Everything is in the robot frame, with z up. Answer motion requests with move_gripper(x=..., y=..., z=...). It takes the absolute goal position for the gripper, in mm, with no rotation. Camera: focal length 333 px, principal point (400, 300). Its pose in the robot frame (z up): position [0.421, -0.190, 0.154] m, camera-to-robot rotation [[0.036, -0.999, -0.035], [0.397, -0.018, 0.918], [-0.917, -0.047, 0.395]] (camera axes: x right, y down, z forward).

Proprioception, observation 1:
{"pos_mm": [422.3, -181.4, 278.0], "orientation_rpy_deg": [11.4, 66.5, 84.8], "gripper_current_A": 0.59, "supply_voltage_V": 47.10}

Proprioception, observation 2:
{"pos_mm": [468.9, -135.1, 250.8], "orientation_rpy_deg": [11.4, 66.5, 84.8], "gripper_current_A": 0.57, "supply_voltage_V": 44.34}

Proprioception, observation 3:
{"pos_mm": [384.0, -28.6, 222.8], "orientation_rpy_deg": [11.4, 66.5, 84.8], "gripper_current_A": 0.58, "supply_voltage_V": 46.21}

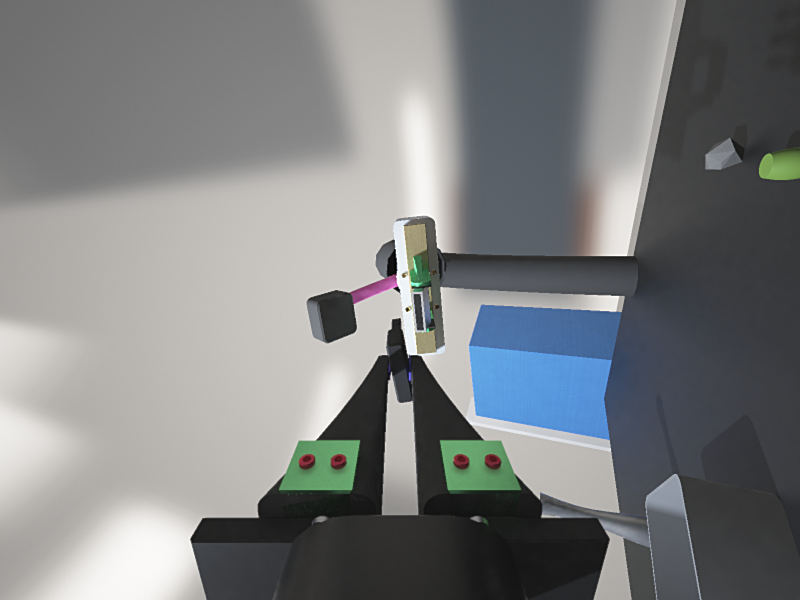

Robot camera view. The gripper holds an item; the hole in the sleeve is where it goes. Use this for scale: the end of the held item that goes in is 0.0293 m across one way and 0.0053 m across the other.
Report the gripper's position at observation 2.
[468.9, -135.1, 250.8]
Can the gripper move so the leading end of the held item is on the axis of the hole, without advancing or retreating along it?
move_gripper(x=380.9, y=-27.9, z=224.0)
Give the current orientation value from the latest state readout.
[11.4, 66.5, 84.8]
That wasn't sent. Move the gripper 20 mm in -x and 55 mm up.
move_gripper(x=364.0, y=-28.6, z=277.8)
